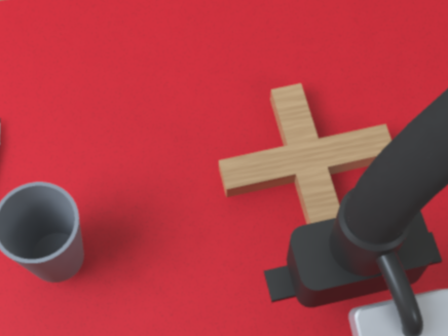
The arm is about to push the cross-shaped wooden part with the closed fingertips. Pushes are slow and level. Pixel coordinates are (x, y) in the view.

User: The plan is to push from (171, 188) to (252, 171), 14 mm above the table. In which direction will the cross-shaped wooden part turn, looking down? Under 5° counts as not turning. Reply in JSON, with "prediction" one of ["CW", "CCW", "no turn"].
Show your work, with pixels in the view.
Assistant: In the view, it goes mostly right.
The center of mass is at (306, 160).
The push's line passes through the center of mass.
Pushing right, through the center of mass, slides it with almost no turn.
Answer: {"prediction": "no turn"}
